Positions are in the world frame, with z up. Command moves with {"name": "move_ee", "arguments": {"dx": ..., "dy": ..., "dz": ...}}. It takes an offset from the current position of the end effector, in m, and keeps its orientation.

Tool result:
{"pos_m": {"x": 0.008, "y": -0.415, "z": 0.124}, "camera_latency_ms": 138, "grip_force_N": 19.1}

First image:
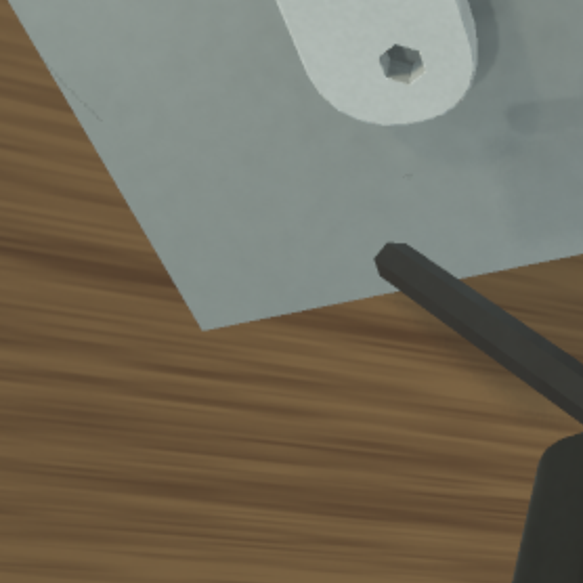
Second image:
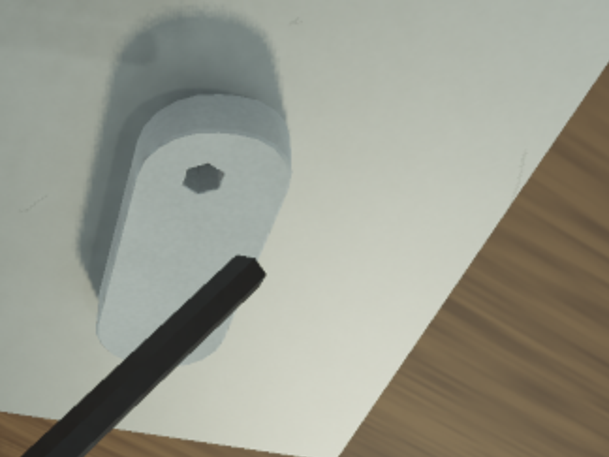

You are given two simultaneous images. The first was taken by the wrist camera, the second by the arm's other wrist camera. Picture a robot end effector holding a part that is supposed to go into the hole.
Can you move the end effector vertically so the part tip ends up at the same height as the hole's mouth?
{"name": "move_ee", "arguments": {"dx": 0.000, "dy": 0.000, "dz": -0.026}}
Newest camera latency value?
138 ms
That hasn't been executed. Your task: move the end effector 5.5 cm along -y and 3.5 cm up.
{"name": "move_ee", "arguments": {"dx": 0.000, "dy": -0.055, "dz": 0.035}}
